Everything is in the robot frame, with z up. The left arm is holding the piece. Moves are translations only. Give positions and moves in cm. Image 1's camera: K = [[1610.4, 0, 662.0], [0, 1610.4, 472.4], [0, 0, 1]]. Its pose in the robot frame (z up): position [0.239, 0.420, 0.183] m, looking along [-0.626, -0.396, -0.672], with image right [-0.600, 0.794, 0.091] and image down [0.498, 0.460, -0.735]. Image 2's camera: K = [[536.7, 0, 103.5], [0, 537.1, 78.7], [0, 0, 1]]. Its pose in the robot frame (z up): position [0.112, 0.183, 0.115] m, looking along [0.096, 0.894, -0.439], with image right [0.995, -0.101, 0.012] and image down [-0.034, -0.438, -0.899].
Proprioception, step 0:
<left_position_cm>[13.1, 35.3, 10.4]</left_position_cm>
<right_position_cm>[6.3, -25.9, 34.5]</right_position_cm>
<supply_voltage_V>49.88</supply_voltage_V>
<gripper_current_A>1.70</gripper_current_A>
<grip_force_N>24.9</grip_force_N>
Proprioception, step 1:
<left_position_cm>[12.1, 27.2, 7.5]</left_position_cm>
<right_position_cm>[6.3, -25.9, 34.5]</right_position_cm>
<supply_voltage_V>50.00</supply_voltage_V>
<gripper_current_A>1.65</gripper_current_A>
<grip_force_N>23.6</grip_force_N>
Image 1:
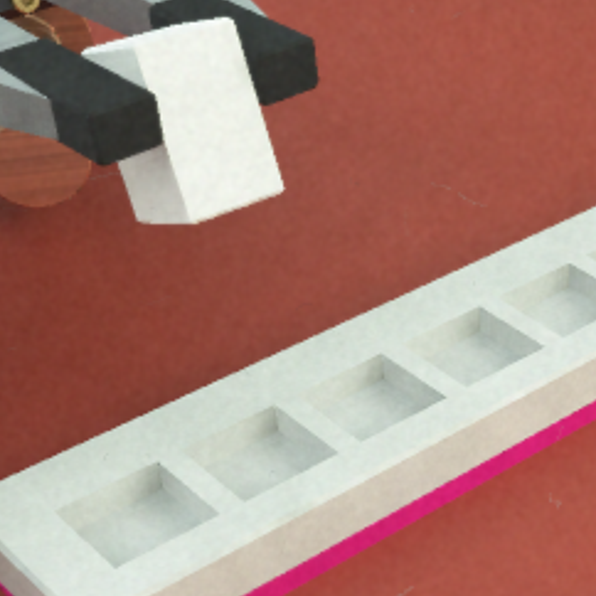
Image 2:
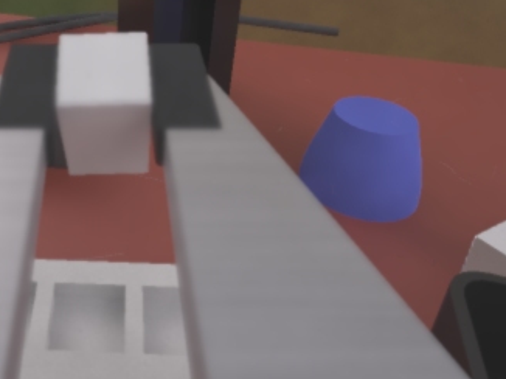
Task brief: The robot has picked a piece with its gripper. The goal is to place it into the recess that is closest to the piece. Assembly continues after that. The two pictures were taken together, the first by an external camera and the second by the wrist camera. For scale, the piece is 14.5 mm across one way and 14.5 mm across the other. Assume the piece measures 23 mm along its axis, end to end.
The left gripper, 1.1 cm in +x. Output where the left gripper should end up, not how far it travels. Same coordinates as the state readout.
[13.2, 27.2, 7.5]
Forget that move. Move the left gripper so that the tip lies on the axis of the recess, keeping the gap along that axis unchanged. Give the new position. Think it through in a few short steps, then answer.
Now at [12.1, 27.2, 7.5]
Move by [-0.5, -0.5, 0.0]
x: 12.1 - 0.5 = 11.6
y: 27.2 - 0.5 = 26.7
z: 7.5 + 0.0 = 7.5
Answer: [11.6, 26.7, 7.5]
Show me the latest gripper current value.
1.65 A
